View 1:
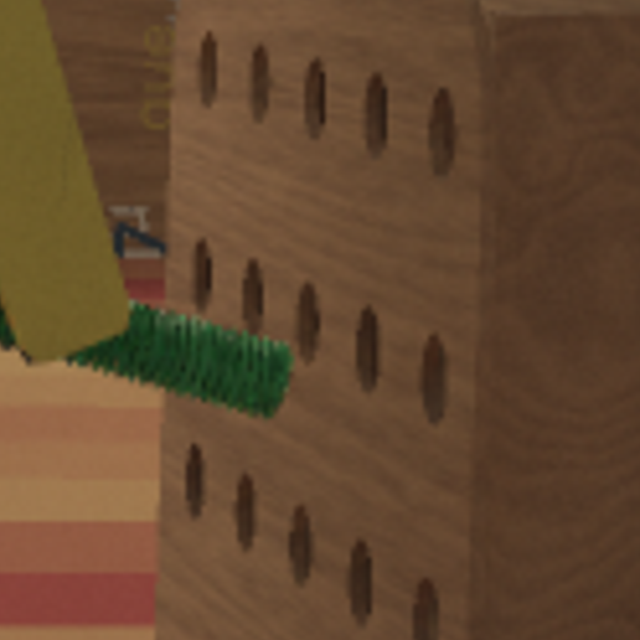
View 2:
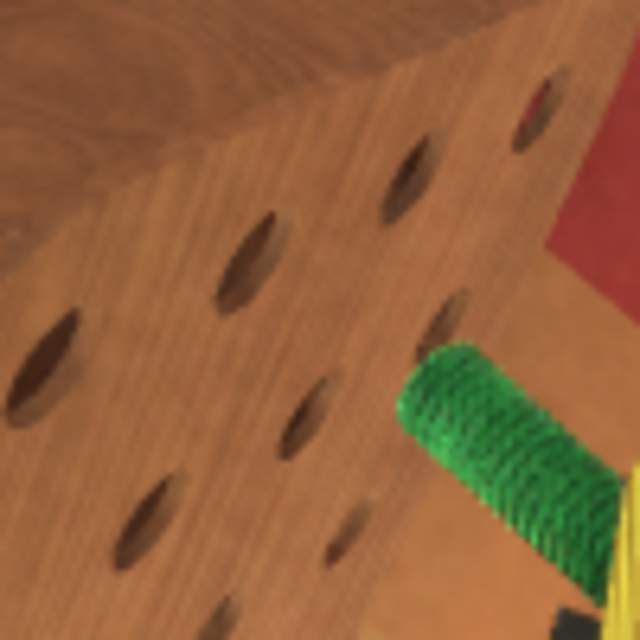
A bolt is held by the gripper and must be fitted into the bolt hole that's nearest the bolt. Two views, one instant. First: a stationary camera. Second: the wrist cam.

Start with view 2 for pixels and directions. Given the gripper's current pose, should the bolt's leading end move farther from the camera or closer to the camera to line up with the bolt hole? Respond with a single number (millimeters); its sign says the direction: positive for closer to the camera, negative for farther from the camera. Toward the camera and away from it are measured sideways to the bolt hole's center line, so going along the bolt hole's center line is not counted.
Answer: 0.6

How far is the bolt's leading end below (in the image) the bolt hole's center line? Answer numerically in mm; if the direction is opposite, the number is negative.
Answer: 0.5

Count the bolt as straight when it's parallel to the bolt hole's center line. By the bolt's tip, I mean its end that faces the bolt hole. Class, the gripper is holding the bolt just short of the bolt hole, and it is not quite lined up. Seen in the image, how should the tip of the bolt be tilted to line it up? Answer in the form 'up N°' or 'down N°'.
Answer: down 8°

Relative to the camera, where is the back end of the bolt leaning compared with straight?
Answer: Toward the camera
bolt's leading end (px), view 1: (278, 383)
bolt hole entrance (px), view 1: (434, 379)
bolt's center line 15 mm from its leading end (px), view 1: (136, 342)
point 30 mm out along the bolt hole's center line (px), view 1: (138, 382)
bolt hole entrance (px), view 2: (255, 261)
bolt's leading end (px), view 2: (435, 383)
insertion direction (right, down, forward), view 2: [-0.84, -0.53, 0.12]
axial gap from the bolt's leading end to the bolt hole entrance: 15.8 mm
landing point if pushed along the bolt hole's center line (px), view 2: (254, 267)
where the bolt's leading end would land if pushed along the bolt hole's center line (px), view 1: (432, 381)
